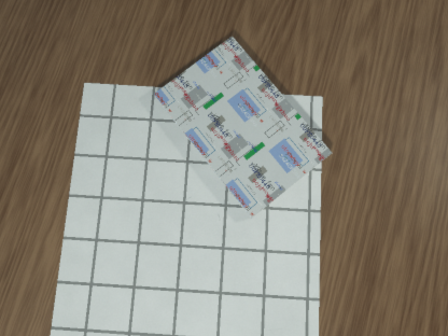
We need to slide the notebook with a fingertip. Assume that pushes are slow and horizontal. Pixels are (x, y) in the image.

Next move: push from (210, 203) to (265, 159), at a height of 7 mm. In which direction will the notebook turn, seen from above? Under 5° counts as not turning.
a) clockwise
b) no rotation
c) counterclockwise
c
